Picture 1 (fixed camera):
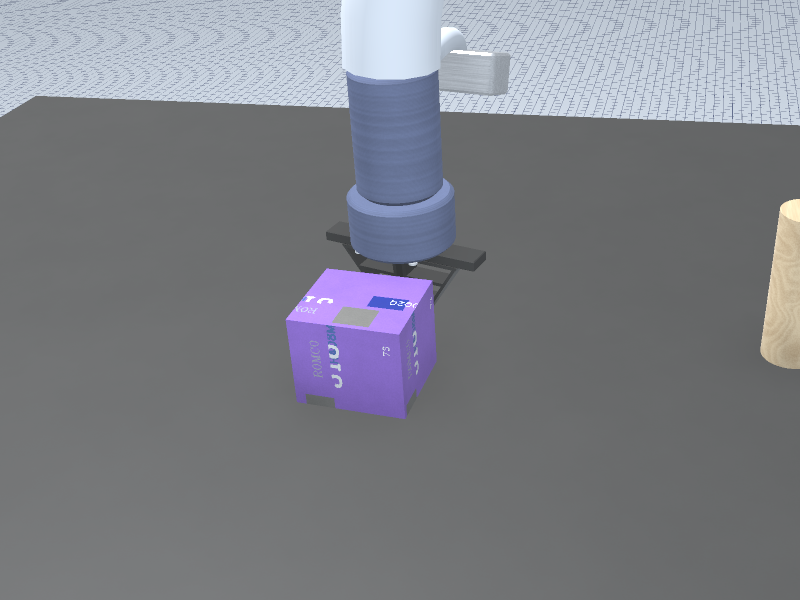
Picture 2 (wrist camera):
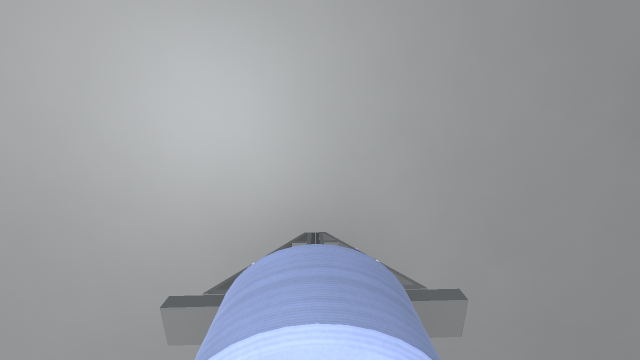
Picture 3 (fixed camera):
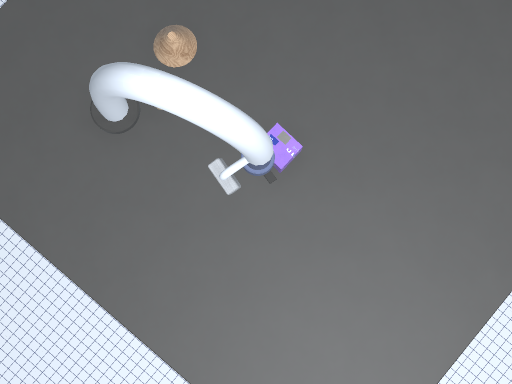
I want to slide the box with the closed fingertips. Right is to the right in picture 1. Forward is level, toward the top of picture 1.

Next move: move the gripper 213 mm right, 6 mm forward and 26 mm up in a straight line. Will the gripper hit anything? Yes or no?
Yes
